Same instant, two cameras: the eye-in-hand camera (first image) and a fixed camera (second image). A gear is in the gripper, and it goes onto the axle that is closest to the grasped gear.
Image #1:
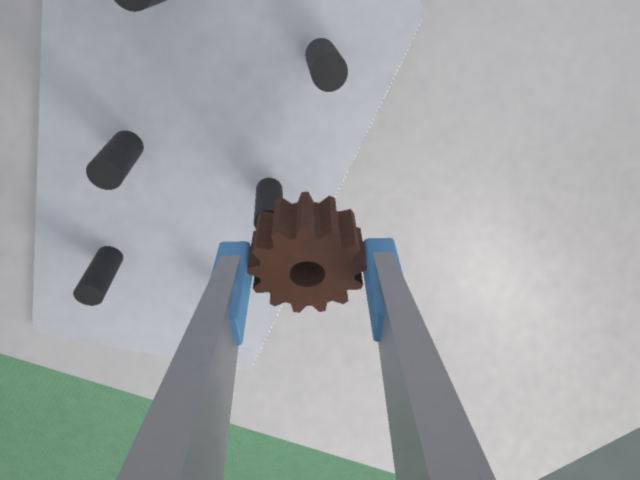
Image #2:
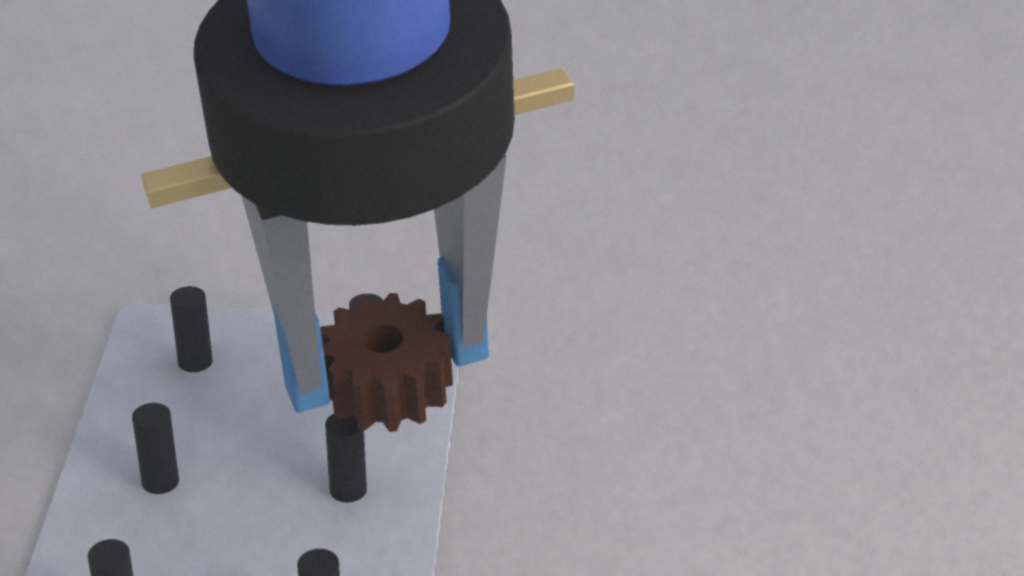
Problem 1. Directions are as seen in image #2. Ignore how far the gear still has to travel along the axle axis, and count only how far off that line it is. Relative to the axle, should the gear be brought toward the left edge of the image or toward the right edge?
It should be brought toward the left edge.

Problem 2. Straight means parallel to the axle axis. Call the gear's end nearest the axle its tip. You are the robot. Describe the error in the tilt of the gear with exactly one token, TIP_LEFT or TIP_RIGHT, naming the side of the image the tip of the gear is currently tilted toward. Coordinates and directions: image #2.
TIP_RIGHT

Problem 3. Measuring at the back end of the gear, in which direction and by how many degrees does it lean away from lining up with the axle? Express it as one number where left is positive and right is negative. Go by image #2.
+2.7°

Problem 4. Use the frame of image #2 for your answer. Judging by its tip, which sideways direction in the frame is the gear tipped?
Right

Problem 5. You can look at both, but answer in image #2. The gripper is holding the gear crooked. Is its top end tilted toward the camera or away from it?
toward

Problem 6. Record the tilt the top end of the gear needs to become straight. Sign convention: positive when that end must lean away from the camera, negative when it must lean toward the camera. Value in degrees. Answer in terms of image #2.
5.6°

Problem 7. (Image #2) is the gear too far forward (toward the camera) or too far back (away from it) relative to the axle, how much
too far back, 3.8 mm

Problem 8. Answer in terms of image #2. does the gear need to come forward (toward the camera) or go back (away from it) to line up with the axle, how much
forward, 3.8 mm
